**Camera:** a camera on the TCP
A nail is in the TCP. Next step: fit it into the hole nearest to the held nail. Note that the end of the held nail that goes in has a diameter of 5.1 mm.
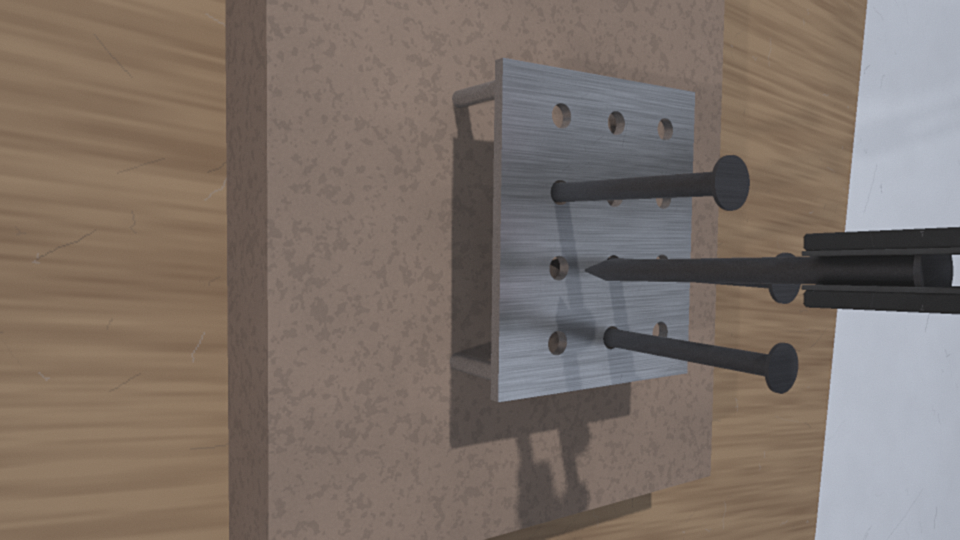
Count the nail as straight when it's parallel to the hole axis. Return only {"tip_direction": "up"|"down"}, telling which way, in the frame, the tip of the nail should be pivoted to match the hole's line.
{"tip_direction": "up"}
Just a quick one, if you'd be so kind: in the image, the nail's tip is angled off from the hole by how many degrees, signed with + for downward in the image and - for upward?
+2.9°
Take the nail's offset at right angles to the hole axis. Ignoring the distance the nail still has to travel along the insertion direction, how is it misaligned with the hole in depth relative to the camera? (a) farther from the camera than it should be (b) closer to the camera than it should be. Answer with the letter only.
b
